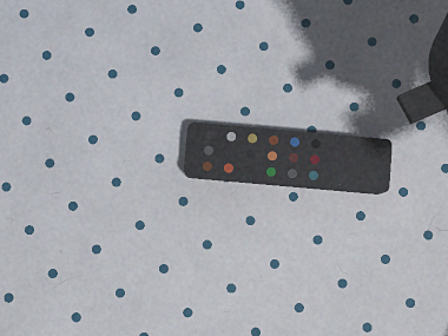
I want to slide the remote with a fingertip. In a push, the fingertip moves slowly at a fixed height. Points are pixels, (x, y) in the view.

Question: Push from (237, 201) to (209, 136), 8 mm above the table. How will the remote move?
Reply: It slides, and turns clockwise by about 25° (seen from above).
